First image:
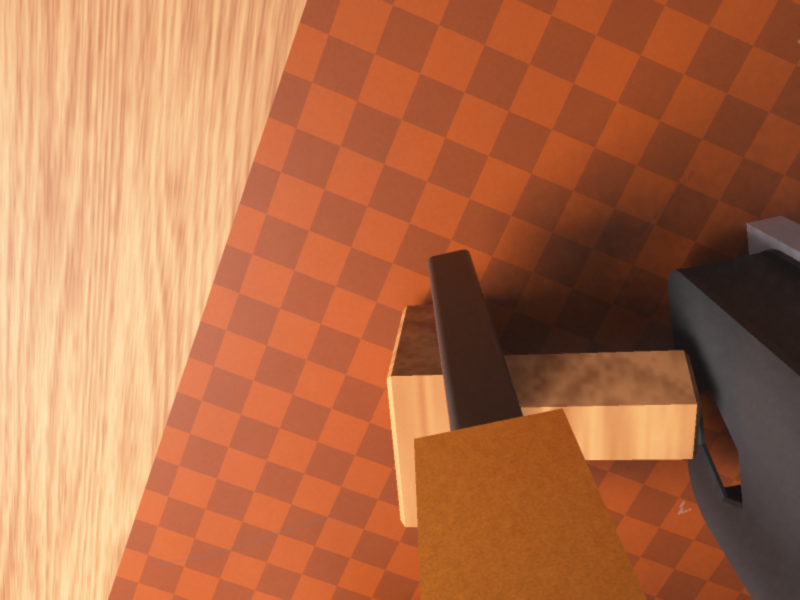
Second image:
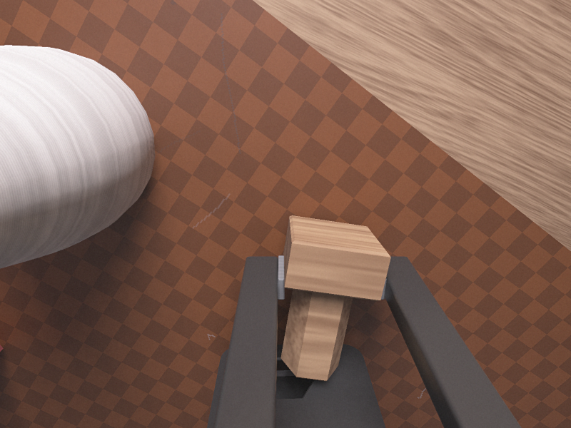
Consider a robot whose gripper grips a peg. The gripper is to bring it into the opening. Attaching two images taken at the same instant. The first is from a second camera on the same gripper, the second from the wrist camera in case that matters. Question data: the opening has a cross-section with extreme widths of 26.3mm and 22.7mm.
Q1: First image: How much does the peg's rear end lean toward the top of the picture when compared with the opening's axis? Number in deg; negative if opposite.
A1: 10

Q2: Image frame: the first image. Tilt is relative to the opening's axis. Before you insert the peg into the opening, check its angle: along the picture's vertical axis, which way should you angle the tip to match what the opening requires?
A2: Up

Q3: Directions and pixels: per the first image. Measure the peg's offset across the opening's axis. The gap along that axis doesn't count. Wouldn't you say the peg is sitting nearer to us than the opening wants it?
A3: Yes

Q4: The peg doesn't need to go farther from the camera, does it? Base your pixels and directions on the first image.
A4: Yes, it does.

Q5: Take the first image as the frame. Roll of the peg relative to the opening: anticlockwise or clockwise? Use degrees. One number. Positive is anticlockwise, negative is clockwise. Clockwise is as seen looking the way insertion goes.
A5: -1

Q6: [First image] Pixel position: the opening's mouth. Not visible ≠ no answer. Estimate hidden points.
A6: [715, 447]

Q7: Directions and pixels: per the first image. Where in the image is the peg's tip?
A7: [685, 403]

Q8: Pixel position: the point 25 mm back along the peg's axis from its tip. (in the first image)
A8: [566, 406]

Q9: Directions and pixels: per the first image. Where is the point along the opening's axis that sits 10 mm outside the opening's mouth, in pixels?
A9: [668, 456]

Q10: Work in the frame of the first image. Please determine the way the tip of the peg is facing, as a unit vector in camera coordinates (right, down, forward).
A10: [0.99, -0.04, -0.13]

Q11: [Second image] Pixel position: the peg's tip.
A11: [309, 364]

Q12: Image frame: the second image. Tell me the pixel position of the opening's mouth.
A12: [285, 376]

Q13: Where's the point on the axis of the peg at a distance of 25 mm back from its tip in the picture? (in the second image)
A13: [319, 313]

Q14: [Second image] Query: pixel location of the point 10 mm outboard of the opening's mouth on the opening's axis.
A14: [285, 357]

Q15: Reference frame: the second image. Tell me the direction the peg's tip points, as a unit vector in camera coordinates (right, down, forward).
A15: [-0.15, 0.96, 0.25]

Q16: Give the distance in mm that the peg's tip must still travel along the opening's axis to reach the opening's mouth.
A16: 4.5 mm

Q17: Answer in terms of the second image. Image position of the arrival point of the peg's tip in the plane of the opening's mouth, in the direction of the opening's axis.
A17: [308, 372]

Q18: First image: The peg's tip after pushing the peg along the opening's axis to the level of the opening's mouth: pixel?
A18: [707, 399]

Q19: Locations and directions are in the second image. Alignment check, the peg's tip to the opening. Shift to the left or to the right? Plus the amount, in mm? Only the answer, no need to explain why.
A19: left, 10.4 mm

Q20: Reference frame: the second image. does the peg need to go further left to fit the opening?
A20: yes
